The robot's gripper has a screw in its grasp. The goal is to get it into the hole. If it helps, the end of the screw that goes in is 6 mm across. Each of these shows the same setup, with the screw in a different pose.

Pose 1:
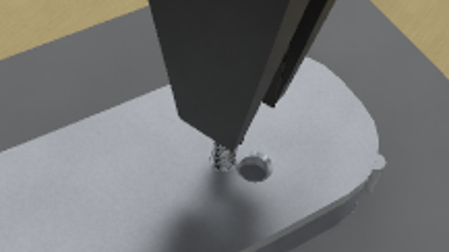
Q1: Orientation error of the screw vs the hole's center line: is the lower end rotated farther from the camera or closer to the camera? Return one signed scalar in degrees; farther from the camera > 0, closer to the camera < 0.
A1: 0

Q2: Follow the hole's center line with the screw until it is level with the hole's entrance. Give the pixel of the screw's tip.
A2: (222, 162)

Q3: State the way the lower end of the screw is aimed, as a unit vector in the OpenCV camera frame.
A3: [-0.01, 0.69, 0.72]

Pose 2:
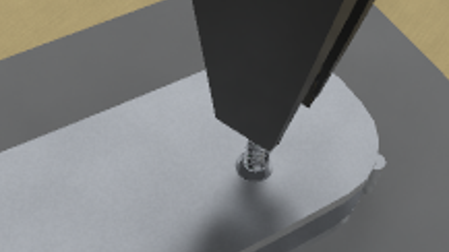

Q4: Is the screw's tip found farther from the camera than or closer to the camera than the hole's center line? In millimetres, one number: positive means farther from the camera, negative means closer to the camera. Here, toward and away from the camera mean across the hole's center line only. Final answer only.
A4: 0.0

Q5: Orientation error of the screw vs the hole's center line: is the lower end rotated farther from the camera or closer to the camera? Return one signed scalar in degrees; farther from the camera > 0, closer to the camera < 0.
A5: 0

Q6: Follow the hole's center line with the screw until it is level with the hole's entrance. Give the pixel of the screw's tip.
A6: (254, 166)

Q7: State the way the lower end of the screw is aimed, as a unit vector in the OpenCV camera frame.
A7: [-0.01, 0.69, 0.72]

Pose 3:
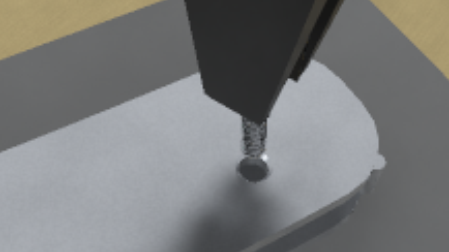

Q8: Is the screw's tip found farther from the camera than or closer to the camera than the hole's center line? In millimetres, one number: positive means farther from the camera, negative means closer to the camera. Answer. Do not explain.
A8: 1.1

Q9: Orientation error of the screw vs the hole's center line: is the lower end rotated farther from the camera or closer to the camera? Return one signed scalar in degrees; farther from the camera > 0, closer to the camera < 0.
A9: -7

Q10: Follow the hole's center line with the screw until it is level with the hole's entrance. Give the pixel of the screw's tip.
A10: (250, 161)

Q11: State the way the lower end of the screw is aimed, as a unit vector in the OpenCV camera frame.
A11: [0.09, 0.79, 0.61]

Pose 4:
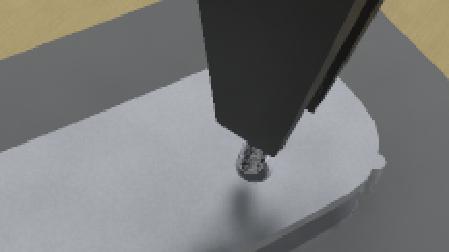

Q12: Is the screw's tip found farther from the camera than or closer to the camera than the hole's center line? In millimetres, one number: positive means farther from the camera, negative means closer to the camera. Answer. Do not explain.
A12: -4.0

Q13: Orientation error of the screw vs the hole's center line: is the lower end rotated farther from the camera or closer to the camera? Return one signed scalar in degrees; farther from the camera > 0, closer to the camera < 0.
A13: 2

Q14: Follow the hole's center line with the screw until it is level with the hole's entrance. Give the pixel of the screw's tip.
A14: (245, 179)

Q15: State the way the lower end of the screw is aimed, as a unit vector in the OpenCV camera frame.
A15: [-0.09, 0.64, 0.76]

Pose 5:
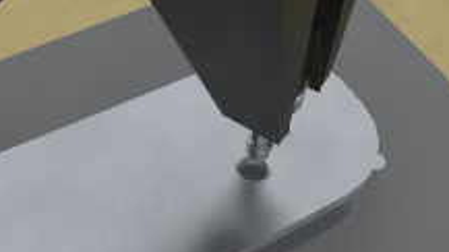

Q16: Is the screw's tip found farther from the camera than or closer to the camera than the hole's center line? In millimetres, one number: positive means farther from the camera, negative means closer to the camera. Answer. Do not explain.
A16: 0.3

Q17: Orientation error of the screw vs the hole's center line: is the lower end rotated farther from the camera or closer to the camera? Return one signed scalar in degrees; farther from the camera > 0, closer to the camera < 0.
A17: 3

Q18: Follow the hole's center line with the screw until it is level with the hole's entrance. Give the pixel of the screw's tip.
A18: (253, 165)

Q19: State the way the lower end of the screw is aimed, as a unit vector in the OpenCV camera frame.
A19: [-0.04, 0.64, 0.76]

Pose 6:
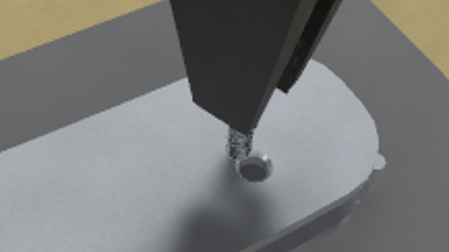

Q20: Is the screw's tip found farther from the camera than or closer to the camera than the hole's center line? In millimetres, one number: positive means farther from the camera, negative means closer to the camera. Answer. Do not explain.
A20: 1.8

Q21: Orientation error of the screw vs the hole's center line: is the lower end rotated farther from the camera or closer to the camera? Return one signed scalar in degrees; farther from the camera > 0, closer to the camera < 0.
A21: -2

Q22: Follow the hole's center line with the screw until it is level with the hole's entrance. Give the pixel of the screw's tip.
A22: (236, 156)

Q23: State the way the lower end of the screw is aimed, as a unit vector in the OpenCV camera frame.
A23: [0.02, 0.73, 0.69]

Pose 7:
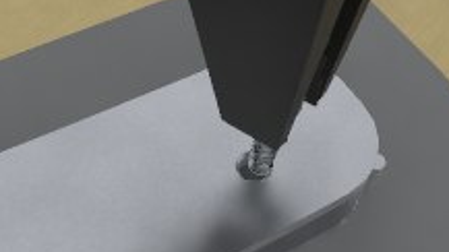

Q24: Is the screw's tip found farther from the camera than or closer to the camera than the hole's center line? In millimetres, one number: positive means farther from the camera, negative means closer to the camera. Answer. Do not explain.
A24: -1.0

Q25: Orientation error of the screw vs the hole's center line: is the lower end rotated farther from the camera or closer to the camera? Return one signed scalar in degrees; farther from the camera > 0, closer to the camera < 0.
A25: -2

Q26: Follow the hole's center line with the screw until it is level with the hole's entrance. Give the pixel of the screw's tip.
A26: (258, 171)

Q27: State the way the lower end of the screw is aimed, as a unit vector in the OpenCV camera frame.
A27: [-0.02, 0.72, 0.70]

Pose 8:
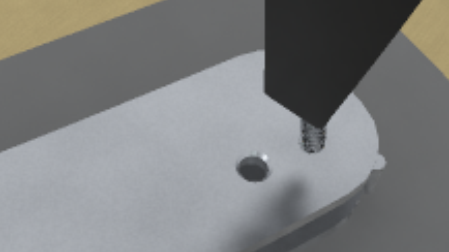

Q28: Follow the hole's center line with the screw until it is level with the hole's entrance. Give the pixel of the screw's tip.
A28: (304, 166)

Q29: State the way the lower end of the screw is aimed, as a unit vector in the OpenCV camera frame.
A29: [0.14, 0.72, 0.68]
